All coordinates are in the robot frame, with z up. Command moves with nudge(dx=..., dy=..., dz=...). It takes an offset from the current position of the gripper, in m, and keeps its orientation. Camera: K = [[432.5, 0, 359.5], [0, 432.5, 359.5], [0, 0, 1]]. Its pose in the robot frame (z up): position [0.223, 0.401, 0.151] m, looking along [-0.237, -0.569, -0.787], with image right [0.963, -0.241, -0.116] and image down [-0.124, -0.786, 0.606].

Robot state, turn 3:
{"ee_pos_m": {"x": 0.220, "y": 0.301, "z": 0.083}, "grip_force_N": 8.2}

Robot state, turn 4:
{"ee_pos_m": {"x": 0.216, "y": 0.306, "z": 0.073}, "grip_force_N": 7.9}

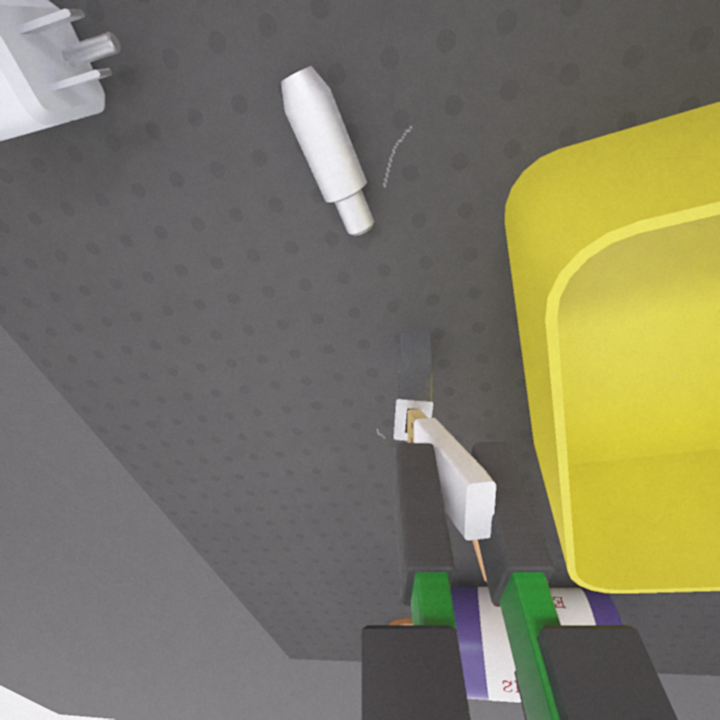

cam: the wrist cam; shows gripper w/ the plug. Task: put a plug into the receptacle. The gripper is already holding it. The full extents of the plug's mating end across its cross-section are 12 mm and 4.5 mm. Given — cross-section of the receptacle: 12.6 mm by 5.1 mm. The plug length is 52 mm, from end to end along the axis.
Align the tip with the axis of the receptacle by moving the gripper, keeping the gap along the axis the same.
nudge(dx=-0.001, dy=-0.003, dz=0.000)
